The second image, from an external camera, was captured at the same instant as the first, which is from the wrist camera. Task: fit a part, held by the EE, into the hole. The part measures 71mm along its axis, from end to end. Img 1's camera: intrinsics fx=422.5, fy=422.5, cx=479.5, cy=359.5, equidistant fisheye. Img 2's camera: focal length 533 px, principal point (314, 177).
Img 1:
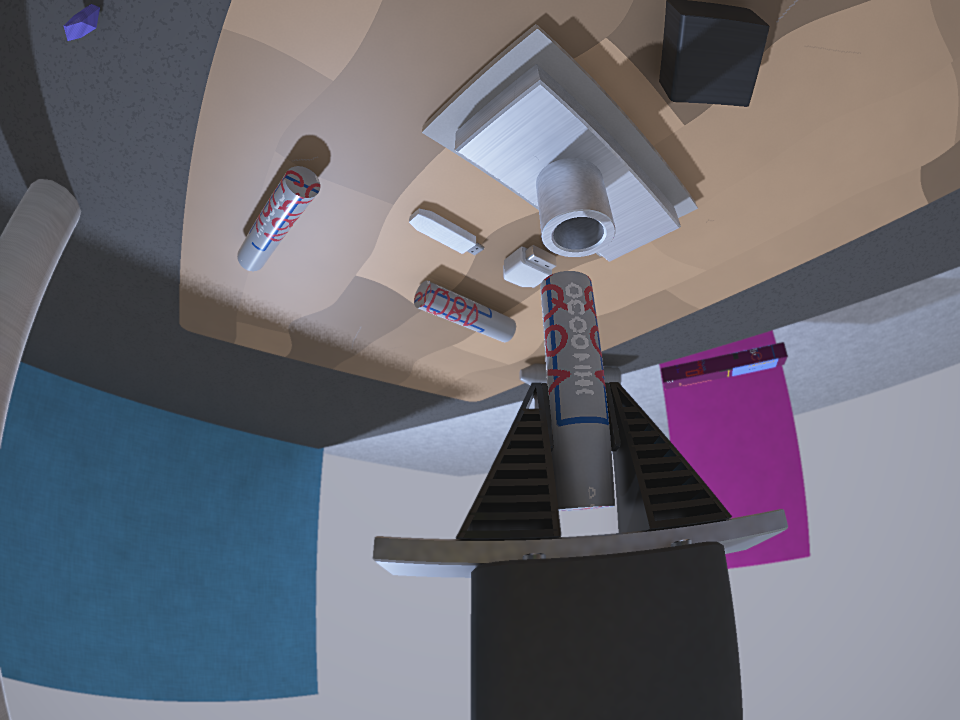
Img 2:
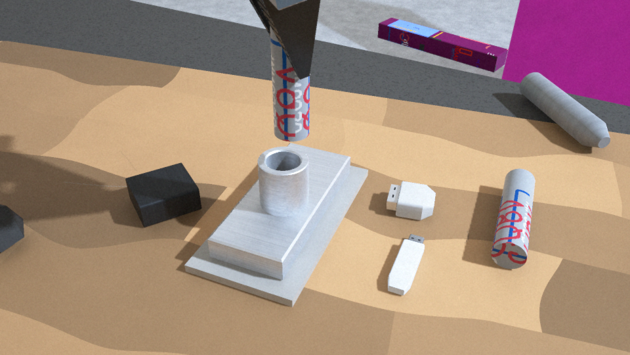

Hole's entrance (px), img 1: (579, 235)
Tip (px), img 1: (566, 285)
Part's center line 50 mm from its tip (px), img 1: (580, 435)
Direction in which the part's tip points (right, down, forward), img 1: [0.00, -0.92, 0.39]
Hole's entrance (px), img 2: (283, 159)
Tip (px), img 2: (291, 132)
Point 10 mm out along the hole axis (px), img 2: (282, 143)
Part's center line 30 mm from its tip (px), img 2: (290, 75)
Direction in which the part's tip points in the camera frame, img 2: [-0.01, 0.81, 0.58]
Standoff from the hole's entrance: 19.6 mm
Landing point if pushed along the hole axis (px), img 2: (292, 165)
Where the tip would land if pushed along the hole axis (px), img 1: (560, 239)
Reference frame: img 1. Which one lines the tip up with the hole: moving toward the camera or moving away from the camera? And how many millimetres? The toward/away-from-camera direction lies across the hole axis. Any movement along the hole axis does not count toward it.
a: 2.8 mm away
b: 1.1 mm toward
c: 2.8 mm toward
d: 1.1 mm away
b
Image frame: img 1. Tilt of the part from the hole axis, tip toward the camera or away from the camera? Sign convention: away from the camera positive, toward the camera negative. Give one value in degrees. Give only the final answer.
0.0
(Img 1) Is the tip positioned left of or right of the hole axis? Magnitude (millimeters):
Left, 6.9 mm
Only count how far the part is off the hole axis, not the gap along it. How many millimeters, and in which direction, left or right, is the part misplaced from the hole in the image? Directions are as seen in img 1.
6.9 mm, left
